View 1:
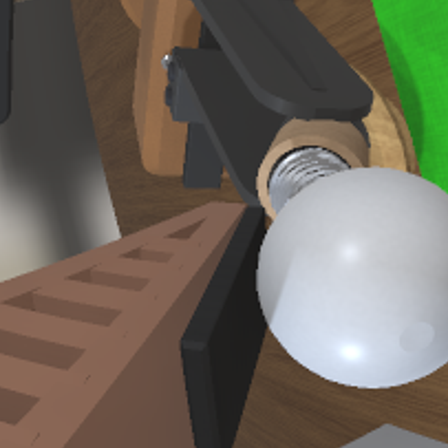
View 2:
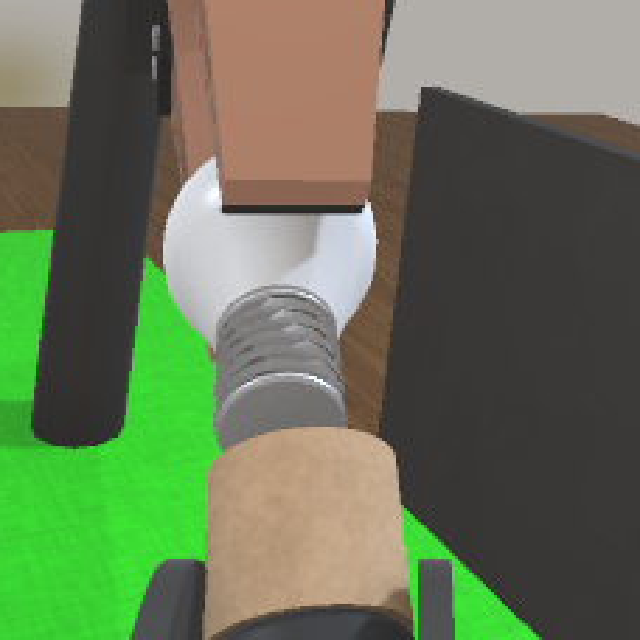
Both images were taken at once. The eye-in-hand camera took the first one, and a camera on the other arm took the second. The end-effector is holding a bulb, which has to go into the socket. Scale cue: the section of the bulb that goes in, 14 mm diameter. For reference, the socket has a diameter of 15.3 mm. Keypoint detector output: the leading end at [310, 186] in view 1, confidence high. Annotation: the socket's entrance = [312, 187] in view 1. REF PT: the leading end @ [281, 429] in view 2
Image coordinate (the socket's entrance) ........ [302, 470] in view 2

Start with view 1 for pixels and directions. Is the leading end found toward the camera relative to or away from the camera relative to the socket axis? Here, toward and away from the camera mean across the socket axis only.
Toward

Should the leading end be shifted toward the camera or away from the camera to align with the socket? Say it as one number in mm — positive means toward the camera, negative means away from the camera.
-1.9

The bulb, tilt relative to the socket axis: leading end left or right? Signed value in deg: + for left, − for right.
+19

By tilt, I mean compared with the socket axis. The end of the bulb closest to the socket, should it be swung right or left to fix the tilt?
It should be swung right.
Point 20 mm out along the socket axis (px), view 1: [298, 239]
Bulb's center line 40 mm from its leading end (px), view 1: [401, 317]
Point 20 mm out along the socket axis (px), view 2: [294, 291]
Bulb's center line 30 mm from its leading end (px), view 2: [271, 248]
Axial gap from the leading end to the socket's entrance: 4.2 mm
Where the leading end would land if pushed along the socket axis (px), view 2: [283, 471]
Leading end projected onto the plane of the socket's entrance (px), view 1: [312, 177]

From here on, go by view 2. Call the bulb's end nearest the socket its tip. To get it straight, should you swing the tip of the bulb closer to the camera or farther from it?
farther

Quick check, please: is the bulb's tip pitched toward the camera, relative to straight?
Yes

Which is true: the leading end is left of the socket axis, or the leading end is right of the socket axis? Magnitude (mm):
Left, 1.9 mm

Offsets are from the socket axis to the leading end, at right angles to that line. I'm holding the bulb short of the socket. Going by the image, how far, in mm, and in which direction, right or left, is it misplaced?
1.9 mm, left
